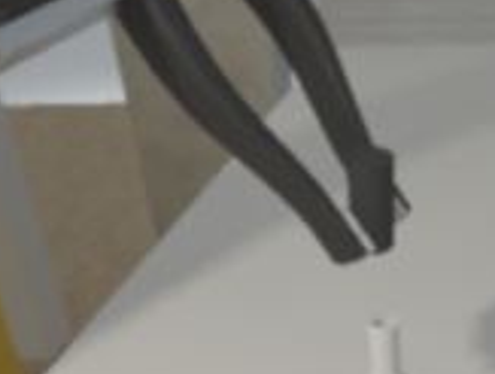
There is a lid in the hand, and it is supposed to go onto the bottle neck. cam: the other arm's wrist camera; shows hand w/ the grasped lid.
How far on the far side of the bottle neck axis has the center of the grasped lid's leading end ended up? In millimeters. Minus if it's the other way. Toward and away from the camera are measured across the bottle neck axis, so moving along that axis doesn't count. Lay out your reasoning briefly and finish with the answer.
Lower end at (372, 243), bottle neck at (383, 322)
Gap along the axis ≈ 28.8 mm
Pushed straight on, it lands at (377, 320)
Its miss has a component of 2.2 px further from the camera
Scale that way ≈ 1.36 px/mm
Offset = 2.2 / 1.36 = 1.6 mm
Answer: 1.6
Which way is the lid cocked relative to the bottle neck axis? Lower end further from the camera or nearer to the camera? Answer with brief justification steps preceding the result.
If it were straight, the lid would be seen about 67° from end-on
It's seen about 58° from end-on
Its upper end leans 67 - 58 = 9° nearer to the camera, so its lower end points further from the camera
Answer: Further
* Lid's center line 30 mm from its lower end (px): (370, 160)
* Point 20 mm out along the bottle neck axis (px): (379, 269)
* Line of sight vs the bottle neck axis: 61°
